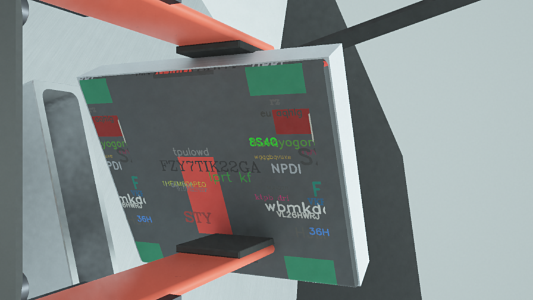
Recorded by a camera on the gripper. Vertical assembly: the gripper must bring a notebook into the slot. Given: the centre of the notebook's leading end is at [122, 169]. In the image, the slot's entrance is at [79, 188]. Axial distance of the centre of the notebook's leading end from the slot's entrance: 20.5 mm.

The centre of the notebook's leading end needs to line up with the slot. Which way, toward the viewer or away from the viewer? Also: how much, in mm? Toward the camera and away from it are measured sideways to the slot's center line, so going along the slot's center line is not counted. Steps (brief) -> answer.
Leading end at [122, 169], slot at [79, 188]
Gap along the axis ≈ 20.5 mm
Pushed straight in, it lands at [81, 182]
Its miss has a component of 3.6 px away from the viewer
Scale that way ≈ 1.91 px/mm
Offset = 3.6 / 1.91 = 1.9 mm
Answer: Toward, 1.9 mm

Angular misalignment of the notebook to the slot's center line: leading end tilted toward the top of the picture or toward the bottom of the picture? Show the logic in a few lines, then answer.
Leading end at [122, 169]
50 mm back along its center line: [243, 171]
If it were straight, that would be at [240, 132]
The difference has a component of 38.3 px toward the bottom of the picture
At about 3.05 px/mm, that's 38.3 / 3.05 = 12.6 mm
Its back end leans asin(12.6 / 50) = 15° that way, so its leading end points toward the top of the picture
Answer: Up

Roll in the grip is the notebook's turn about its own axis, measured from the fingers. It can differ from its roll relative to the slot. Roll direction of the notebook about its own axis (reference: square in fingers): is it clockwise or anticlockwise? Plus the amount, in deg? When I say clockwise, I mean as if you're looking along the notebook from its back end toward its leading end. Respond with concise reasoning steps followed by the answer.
Across its leading end, its midline runs from [89, 72] to [150, 251]
Square in the fingers, that would run from [122, 68] to [122, 270]
So it's rolled about 26° anticlockwise
Answer: Anticlockwise, 26°

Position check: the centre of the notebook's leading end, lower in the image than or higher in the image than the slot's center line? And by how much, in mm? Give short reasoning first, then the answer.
Leading end at [122, 169], slot at [79, 188]
Gap along the axis ≈ 20.5 mm
Pushed straight in, it lands at [81, 182]
Its miss has a component of 5.8 px toward the top of the picture
Scale that way ≈ 2.62 px/mm
Offset = 5.8 / 2.62 = 2.2 mm
Answer: Higher, 2.2 mm

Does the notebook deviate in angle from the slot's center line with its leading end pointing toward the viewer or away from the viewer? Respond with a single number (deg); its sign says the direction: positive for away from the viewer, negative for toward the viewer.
4

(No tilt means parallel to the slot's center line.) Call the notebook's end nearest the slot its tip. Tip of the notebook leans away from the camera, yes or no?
Yes

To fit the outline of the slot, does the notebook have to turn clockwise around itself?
Yes

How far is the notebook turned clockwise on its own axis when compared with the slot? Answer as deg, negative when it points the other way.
-26

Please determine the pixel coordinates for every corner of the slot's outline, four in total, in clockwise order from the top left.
[40, 87], [76, 93], [116, 285], [82, 298]

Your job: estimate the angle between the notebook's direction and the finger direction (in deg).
90°

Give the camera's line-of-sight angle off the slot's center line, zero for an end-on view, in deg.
47°

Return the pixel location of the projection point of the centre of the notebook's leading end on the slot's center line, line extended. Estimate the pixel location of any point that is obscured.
[121, 176]

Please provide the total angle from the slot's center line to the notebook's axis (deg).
15°
